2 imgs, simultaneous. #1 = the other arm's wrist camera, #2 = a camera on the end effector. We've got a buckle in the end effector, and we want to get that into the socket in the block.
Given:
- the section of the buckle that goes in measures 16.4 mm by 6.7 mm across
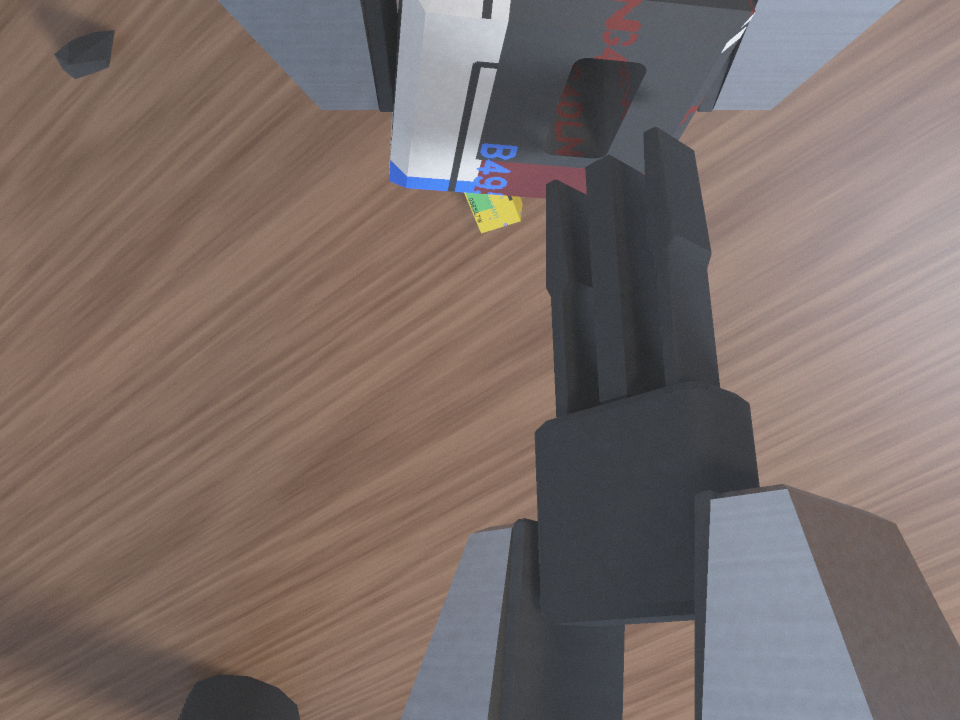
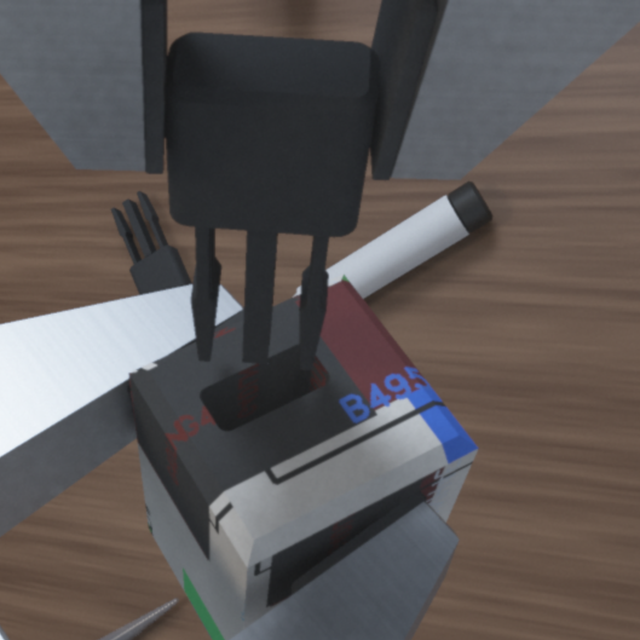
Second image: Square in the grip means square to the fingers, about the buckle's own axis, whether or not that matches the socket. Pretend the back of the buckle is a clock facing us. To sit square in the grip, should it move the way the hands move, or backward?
It should move backward, 6°.
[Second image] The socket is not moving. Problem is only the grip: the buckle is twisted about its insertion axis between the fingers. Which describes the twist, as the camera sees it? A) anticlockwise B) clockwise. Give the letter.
B
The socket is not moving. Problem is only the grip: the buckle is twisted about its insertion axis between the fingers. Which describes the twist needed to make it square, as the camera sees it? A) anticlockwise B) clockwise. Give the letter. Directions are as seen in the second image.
A
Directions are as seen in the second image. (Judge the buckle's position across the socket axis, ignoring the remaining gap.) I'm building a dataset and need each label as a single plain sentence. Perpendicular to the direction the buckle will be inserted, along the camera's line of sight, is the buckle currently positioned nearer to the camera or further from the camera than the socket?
It is positioned further from the camera.
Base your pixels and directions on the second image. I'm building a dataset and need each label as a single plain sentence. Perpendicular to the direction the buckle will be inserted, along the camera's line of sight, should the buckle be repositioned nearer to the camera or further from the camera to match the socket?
It should be repositioned nearer to the camera.
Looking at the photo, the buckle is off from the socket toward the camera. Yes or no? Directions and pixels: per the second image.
No
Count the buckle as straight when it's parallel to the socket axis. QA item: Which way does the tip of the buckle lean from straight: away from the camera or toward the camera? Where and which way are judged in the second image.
The tip leans 2° toward the camera.
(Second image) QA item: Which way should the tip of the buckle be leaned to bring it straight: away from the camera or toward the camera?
The tip should be leaned 2° away from the camera.
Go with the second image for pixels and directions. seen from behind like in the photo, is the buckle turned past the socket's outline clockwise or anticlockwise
clockwise
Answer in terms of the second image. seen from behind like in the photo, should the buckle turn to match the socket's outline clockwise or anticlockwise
anticlockwise
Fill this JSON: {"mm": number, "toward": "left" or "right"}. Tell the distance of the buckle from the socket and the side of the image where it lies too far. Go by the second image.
{"mm": 1, "toward": "left"}
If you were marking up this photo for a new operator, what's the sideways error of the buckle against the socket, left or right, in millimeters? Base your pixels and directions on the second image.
Left, 1 mm
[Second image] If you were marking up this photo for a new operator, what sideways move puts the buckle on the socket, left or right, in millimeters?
Right, 1 mm
